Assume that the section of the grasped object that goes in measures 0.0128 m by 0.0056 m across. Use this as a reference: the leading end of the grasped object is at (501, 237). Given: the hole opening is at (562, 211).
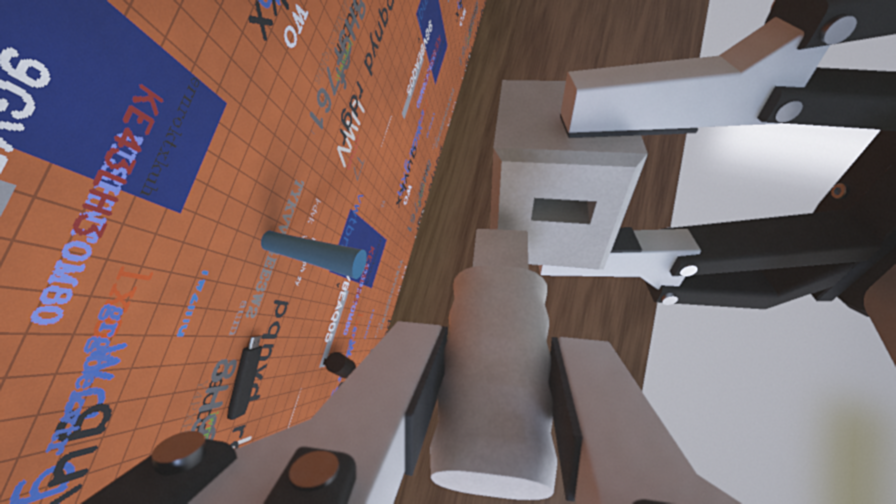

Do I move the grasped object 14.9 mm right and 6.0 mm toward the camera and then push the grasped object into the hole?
Yes. It's already straight, so go ahead.
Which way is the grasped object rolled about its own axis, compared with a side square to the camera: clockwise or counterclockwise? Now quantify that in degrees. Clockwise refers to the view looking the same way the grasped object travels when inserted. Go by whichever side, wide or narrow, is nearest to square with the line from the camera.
0°
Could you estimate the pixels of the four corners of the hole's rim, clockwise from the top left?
(534, 197), (597, 201), (590, 224), (530, 220)
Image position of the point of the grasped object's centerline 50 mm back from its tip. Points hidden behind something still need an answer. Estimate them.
(492, 445)
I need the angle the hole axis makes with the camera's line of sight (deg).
41°
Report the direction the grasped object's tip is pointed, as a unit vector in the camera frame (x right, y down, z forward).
[0.12, -0.74, 0.66]
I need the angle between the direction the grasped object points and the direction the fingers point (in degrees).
35°
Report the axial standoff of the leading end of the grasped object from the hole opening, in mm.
2.9 mm
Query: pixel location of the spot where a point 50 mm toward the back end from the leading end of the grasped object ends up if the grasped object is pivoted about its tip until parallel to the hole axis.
(484, 442)
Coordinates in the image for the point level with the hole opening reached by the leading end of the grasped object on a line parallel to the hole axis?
(502, 229)
